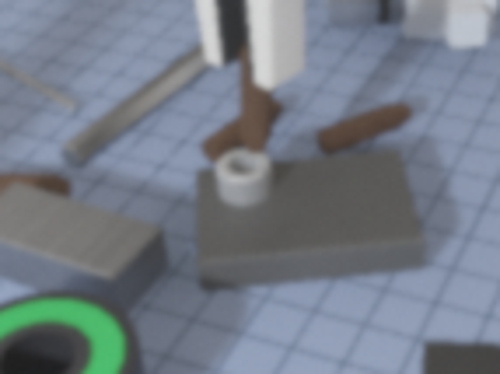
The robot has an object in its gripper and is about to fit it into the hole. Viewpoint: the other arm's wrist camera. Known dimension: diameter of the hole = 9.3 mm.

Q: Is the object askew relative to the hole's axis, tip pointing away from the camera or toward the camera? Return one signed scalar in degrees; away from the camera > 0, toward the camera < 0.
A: -5
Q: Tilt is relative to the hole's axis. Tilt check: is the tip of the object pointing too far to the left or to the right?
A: left
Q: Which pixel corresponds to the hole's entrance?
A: x=242, y=164
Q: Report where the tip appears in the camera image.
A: x=255, y=149
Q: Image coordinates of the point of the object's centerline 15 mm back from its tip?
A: x=256, y=100
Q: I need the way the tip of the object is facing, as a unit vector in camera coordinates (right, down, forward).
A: [-0.05, 0.85, 0.52]
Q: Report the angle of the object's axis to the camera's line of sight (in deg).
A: 60°
